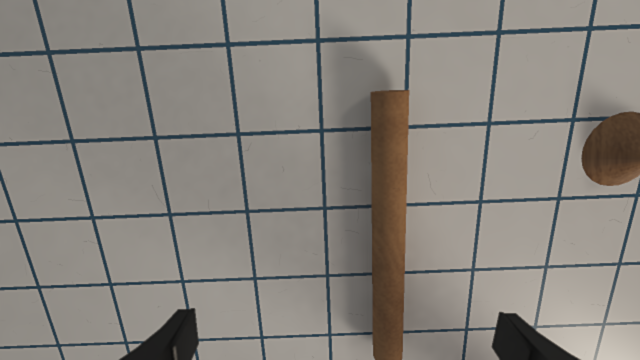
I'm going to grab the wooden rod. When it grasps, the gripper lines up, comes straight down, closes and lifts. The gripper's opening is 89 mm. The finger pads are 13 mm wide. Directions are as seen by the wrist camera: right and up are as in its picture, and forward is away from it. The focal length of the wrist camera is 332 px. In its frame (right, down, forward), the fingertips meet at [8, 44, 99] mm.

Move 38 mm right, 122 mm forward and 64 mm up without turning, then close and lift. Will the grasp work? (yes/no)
yes

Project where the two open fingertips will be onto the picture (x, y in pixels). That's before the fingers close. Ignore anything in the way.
[322, 148] and [455, 151]

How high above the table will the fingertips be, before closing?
12 mm

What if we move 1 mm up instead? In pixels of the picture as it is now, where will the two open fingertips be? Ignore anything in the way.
[197, 322] and [494, 325]

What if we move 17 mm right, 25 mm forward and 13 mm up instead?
[267, 261] and [503, 264]

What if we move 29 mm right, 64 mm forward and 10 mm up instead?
[305, 248] and [485, 251]

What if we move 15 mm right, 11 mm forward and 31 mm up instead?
[255, 217] and [521, 221]
